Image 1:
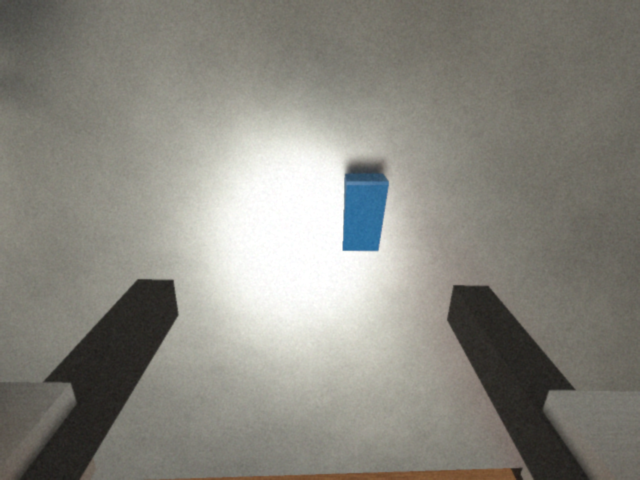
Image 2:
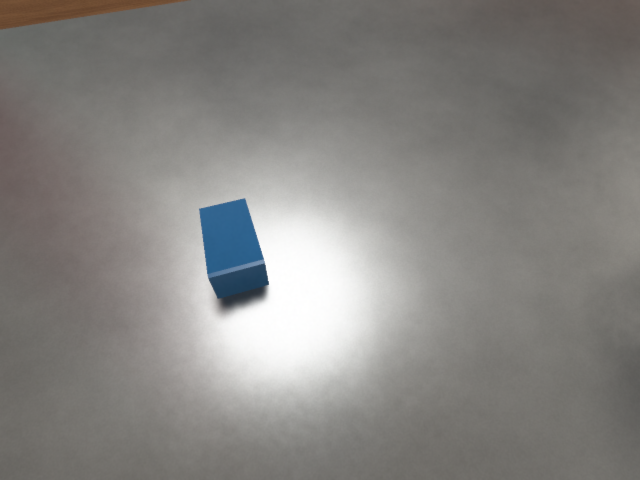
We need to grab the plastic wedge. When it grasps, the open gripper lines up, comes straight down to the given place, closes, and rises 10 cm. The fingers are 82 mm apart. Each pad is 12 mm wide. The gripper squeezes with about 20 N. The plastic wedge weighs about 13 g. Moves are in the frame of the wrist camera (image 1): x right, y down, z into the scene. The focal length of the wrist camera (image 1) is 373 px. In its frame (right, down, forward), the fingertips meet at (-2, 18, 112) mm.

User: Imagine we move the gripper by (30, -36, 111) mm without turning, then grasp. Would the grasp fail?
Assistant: No.

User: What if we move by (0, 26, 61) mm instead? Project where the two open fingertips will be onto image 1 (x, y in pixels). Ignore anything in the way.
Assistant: (227, 333) and (404, 336)

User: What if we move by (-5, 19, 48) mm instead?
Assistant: (209, 324) and (400, 327)
